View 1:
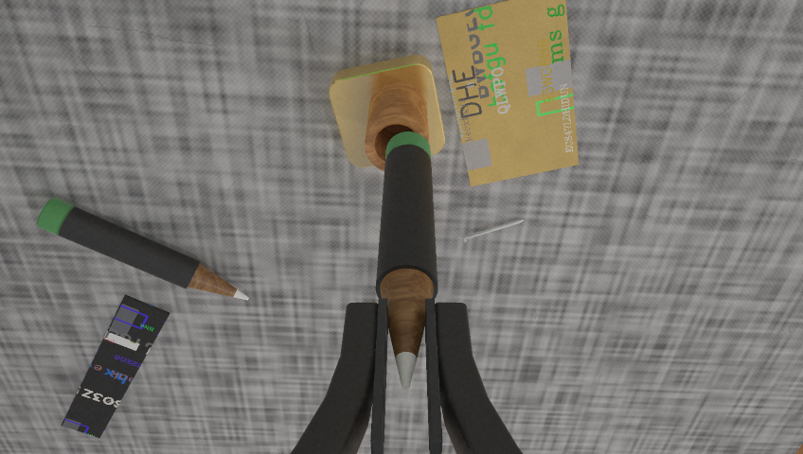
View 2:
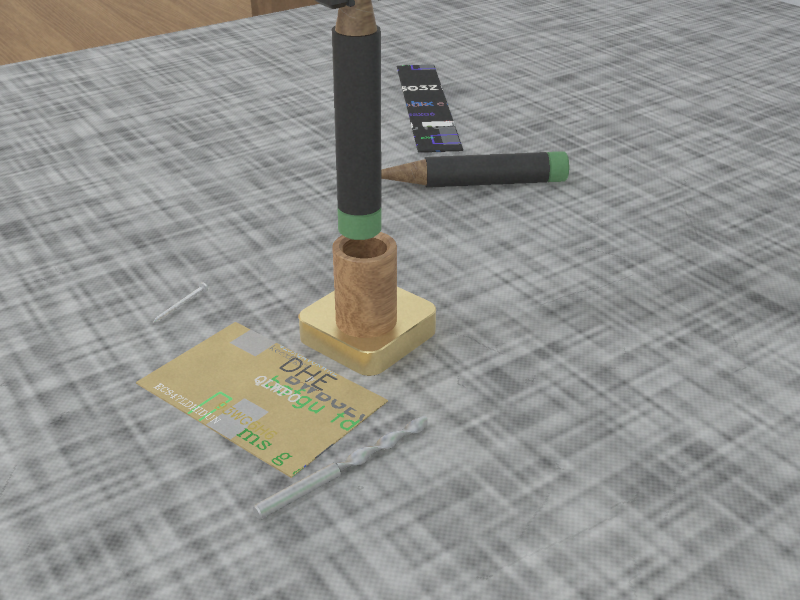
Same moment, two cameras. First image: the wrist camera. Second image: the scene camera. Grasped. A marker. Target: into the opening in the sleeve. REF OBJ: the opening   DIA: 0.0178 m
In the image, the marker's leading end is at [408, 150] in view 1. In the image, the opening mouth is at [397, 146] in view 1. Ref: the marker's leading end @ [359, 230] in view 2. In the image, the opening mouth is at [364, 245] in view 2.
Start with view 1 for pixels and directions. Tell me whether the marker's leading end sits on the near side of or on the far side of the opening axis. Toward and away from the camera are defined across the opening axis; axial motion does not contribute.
near side
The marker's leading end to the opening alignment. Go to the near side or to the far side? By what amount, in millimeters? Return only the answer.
far side, 3.3 mm
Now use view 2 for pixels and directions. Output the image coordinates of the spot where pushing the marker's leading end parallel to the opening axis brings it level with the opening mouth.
[360, 252]
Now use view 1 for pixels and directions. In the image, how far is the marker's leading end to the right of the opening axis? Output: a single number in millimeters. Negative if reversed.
4.4
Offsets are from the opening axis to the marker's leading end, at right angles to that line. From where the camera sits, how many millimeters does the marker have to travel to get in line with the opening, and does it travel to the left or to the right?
4.4 mm, to the left
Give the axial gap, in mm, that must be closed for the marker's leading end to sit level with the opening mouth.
9.5 mm
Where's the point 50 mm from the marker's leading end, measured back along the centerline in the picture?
[407, 227]
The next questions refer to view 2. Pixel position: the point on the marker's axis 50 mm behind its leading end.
[357, 107]
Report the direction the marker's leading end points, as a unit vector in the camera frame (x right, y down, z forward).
[-0.01, 0.84, 0.55]
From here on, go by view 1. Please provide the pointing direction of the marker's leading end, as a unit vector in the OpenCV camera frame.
[0.01, -0.58, 0.81]
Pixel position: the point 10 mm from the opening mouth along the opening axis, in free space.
[396, 158]
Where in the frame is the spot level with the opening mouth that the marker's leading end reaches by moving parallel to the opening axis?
[408, 138]
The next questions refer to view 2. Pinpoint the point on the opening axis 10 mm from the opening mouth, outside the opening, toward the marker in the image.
[364, 222]
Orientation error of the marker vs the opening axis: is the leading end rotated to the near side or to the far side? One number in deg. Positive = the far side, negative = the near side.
0
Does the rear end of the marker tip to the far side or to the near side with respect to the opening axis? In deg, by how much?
0°
